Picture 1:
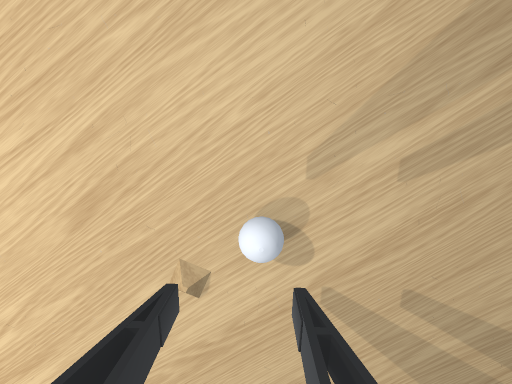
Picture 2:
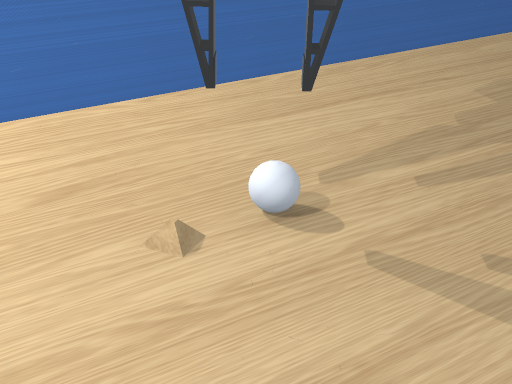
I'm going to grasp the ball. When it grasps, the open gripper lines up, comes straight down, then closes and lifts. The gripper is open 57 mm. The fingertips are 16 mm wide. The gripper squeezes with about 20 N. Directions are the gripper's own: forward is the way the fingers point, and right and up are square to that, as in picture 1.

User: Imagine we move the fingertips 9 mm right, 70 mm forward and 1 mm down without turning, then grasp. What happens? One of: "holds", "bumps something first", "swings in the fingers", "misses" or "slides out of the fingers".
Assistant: holds
